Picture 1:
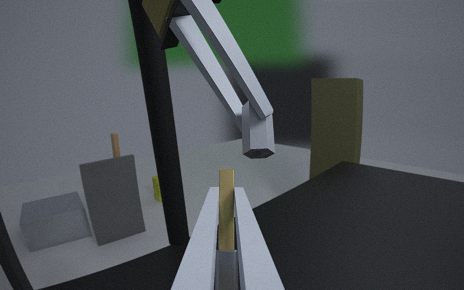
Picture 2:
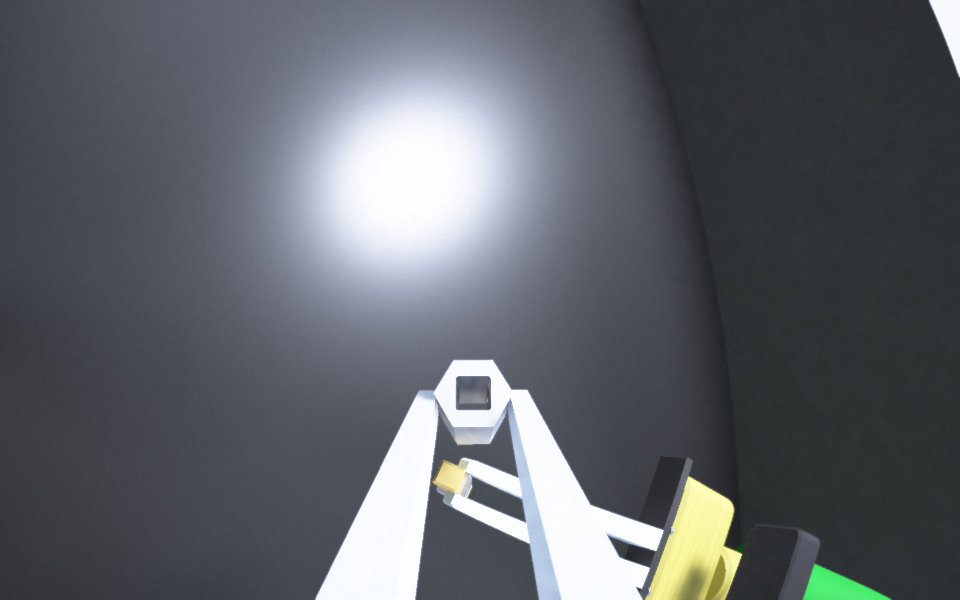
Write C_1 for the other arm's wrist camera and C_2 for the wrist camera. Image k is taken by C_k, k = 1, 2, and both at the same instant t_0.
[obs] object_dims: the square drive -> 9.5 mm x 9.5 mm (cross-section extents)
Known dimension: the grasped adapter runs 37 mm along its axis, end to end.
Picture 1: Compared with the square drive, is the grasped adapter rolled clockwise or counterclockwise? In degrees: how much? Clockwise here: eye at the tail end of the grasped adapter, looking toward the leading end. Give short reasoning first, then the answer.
Across its leading end, its midline runs from (246, 152) to (270, 156)
Matched to the square drive, that would run from (244, 154) to (272, 154)
So it's rolled about 24° counterclockwise
Answer: counterclockwise, 24 deg
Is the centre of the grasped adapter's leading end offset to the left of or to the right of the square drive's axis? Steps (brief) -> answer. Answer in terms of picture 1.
Leading end at (258, 154), square drive at (226, 170)
Gap along the axis ≈ 11.5 mm
Pushed straight on, it lands at (259, 170)
Its miss has a component of 32.8 px right
Scale that way ≈ 1.52 px/mm
Offset = 32.8 / 1.52 = 21.6 mm
Answer: right
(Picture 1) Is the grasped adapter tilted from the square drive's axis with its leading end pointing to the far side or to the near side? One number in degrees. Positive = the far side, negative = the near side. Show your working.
Leading end at (258, 154)
30 mm back along its center line: (256, 115)
If it were straight, that would be at (256, 115)
The difference has a component of 0.0 px to the near side
At about 0.66 px/mm, that's 0.0 / 0.66 = 0.0 mm
Its tail end leans asin(0.0 / 30) = 0° that way
Answer: 0
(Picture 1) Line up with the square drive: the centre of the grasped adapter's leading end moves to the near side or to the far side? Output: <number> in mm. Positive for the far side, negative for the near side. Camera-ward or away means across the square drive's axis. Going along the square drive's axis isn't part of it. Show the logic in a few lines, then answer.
Leading end at (258, 154), square drive at (226, 170)
Gap along the axis ≈ 11.5 mm
Pushed straight on, it lands at (259, 170)
Its miss has a component of 0.6 px to the far side
Scale that way ≈ 0.42 px/mm
Offset = 0.6 / 0.42 = 1.4 mm
Answer: -1.4
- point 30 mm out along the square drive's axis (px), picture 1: (226, 129)
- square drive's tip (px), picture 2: (448, 475)
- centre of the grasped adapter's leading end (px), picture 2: (473, 417)
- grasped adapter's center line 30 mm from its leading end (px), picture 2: (473, 398)
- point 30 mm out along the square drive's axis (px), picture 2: (444, 469)
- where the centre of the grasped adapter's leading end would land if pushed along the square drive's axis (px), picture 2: (472, 422)
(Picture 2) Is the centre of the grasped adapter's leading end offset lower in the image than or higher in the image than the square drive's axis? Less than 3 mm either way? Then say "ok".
higher
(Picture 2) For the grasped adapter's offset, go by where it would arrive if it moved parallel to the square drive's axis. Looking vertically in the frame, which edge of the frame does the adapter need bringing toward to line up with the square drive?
The bottom edge
